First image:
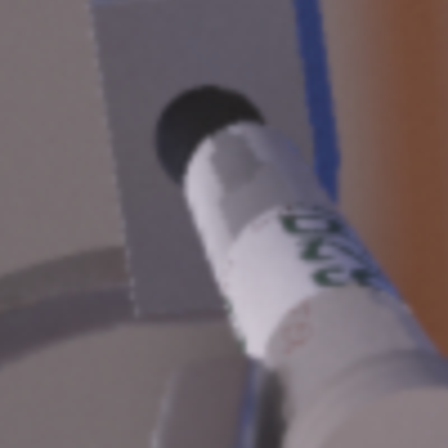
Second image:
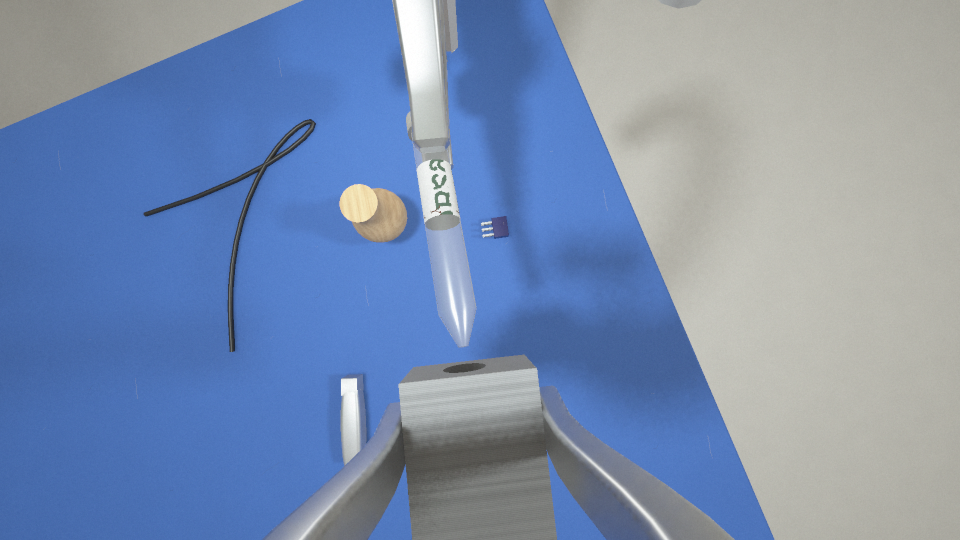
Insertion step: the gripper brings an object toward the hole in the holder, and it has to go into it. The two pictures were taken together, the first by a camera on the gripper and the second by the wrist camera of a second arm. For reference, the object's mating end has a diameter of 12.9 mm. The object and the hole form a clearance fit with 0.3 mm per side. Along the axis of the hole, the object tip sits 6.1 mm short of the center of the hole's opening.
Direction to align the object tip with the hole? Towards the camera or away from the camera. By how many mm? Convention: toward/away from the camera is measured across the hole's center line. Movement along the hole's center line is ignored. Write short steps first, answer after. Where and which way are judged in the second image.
The second image: leading end at (463, 346), hole at (464, 367)
The first image: leading end at (232, 156), hole at (211, 140)
Let g be the gap along the axis, d the offset away from the second image's camera, and s the offset to the right in the second image
s ≈ 0.3 mm
In the second image it looks 6.5 mm out along the axis: 0.98 g + 0.18 d = 6.5
In the first image it looks 2.8 mm across the axis (right is positive): 0.9 d + 0.44 s = 2.8
Solving: g = 6.1 mm, d = 3.0 mm
=> Towards, 3.0 mm
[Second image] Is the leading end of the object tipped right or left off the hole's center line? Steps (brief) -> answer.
Leading end at (463, 346)
50 mm back along its center line: (440, 208)
If it were straight, that would be at (447, 195)
The difference has a component of 9.0 px left
At about 2.88 px/mm, that's 9.0 / 2.88 = 3.1 mm
Its rear end leans asin(3.1 / 50) = 4° that way, so its leading end points right
=> Right
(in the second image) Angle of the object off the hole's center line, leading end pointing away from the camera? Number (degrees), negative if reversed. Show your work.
If it were straight, the object would be seen about 83° from end-on
It's seen about 95° from end-on
Its rear end leans 95 - 83 = 12° away from the camera, so its leading end points towards the camera
=> -12
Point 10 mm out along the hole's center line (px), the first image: (202, 170)
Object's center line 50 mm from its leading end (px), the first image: (307, 299)
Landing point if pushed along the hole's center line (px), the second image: (465, 365)
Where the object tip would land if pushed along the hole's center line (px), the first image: (236, 138)
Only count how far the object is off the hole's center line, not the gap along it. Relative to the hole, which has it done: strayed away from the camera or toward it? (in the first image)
toward
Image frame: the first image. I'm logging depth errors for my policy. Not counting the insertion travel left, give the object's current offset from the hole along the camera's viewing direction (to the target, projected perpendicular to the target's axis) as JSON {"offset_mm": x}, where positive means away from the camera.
{"offset_mm": -1.0}
